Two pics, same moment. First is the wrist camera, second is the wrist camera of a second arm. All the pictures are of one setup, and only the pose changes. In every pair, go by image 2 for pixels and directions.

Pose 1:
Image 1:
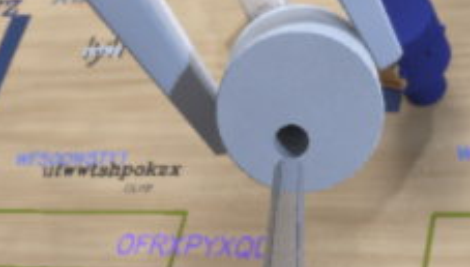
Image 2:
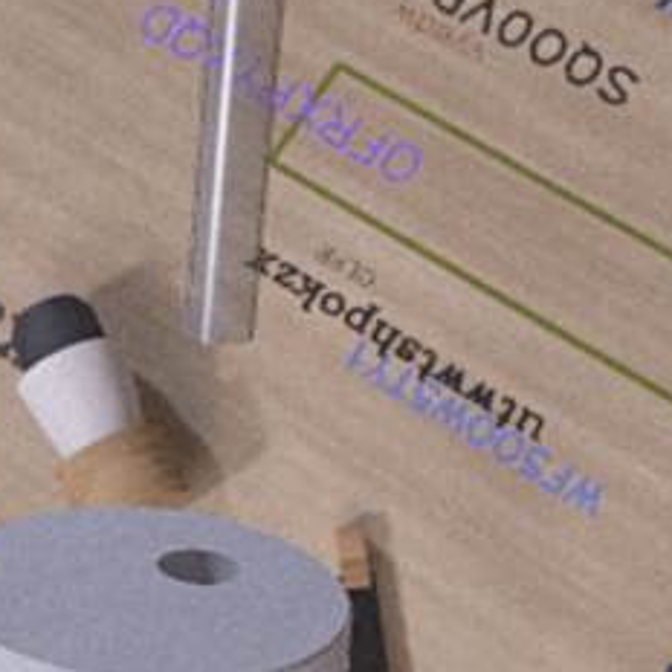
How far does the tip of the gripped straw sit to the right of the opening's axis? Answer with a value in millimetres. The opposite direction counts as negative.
0.0

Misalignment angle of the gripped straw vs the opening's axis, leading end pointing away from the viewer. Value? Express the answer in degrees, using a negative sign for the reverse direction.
0

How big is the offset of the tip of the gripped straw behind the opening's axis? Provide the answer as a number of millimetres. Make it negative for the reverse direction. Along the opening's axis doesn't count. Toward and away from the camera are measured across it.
0.0

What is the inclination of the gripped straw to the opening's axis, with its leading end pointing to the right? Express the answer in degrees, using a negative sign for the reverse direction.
0

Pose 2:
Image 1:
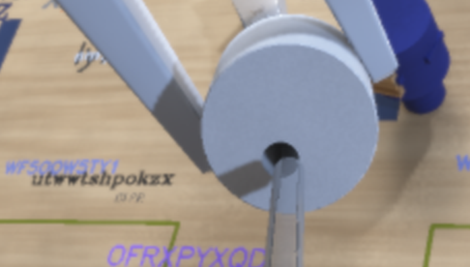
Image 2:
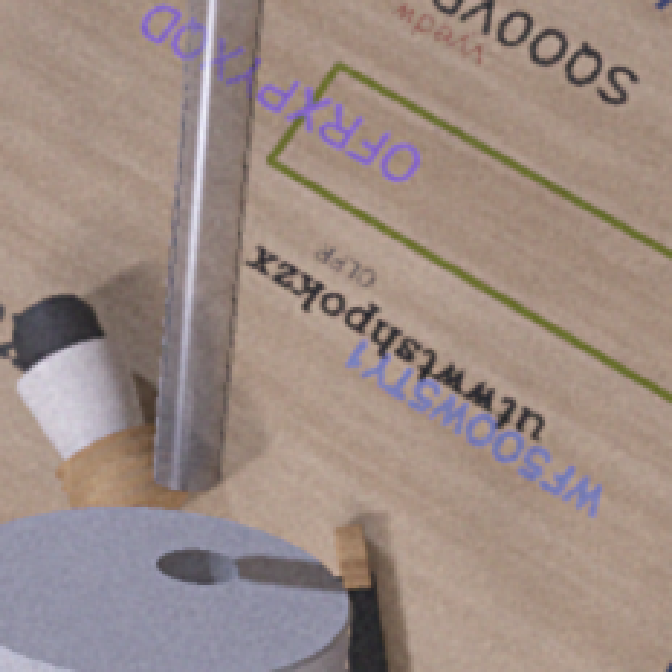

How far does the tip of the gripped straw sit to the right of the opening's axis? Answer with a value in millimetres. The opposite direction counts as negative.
-1.7

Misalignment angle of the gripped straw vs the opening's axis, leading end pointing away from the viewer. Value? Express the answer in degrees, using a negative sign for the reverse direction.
0

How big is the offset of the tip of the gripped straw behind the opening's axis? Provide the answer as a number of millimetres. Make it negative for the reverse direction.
1.1

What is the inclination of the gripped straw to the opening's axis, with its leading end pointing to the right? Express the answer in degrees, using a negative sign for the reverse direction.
0

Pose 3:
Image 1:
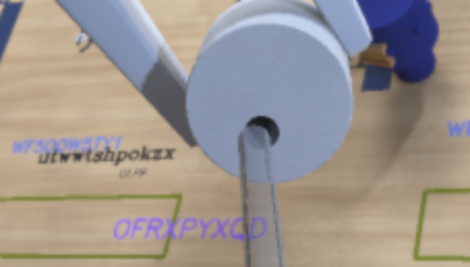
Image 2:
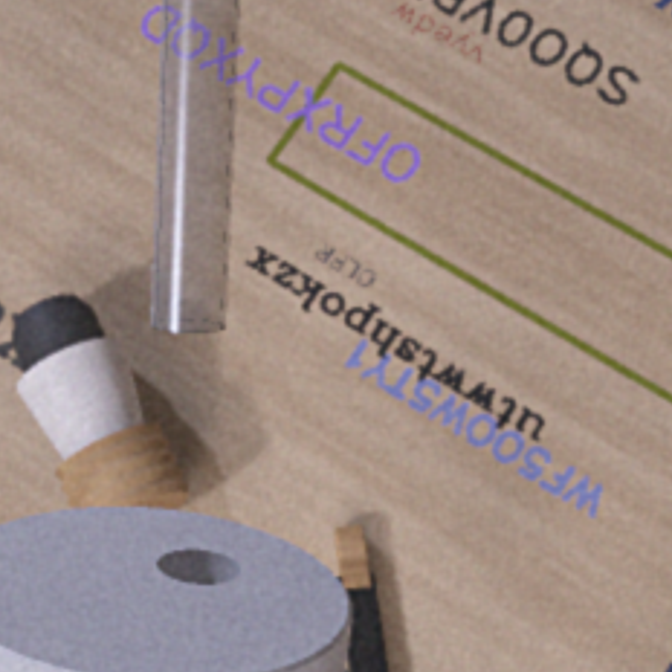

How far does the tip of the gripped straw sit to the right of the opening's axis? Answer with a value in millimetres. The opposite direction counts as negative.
-2.7

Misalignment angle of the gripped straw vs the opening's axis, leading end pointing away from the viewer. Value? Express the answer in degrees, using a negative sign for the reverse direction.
-5

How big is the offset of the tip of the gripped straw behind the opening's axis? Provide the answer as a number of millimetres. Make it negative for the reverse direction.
-5.5

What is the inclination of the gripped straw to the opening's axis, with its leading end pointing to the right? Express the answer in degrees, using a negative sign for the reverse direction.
2

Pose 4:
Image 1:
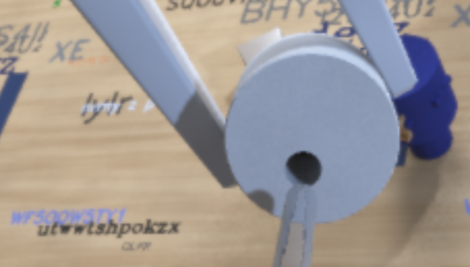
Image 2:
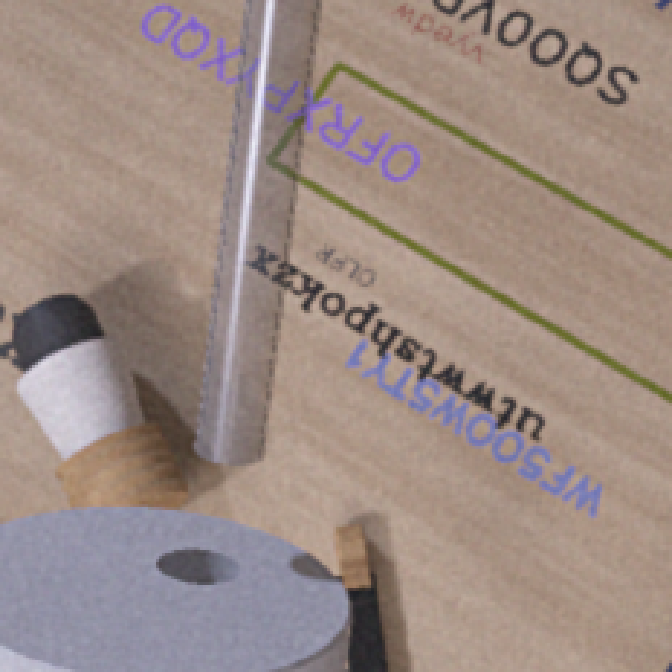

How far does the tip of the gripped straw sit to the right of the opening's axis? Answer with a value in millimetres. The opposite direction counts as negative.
2.0

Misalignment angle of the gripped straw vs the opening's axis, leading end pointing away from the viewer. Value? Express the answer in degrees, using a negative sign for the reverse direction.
1

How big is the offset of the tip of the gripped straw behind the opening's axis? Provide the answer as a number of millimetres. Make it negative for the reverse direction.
3.1

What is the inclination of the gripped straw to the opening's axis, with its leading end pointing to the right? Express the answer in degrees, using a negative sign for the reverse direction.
-2

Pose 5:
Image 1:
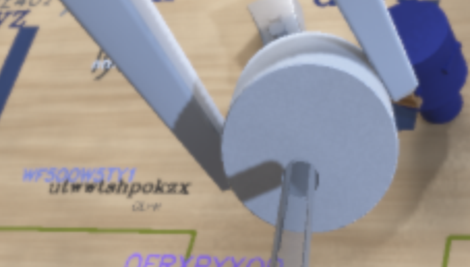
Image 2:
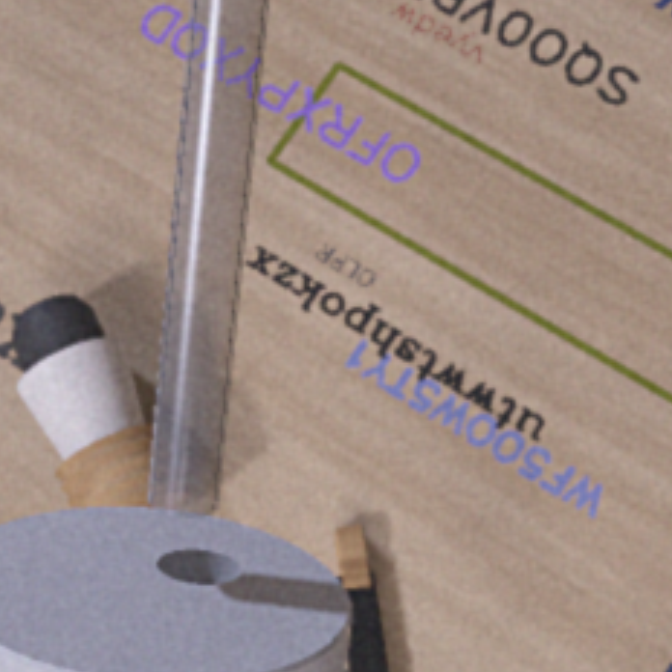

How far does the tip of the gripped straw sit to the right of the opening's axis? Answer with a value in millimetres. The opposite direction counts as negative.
-1.9

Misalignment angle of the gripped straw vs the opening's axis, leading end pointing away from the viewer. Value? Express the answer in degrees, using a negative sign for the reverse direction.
0

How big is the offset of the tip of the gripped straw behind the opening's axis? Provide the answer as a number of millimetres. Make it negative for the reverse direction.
-3.2

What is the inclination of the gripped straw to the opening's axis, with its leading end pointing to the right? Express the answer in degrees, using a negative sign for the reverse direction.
-1

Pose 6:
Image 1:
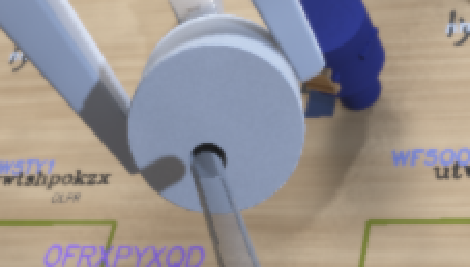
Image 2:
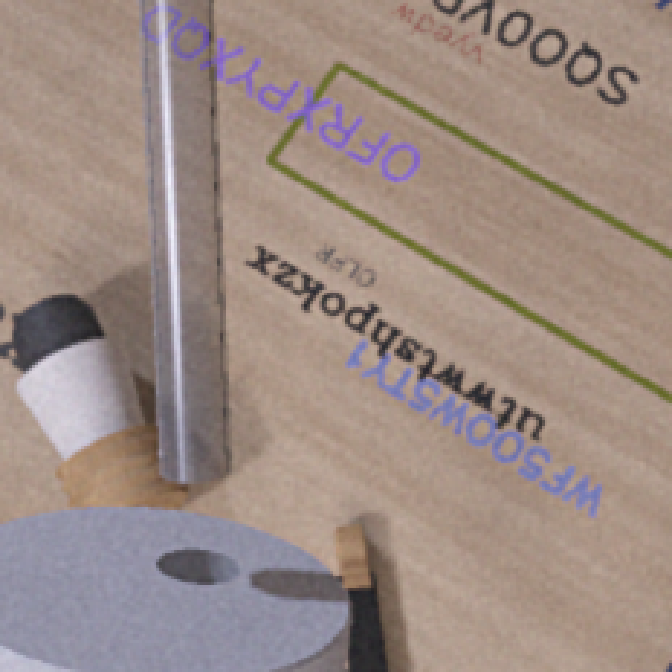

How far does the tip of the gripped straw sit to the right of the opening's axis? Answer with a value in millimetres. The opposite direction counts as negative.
-0.9

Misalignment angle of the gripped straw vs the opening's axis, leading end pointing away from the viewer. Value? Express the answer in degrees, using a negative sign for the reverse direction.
-5

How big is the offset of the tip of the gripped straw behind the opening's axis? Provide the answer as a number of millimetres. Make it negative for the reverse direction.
-1.4

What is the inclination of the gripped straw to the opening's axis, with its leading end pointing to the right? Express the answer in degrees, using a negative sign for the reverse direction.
7
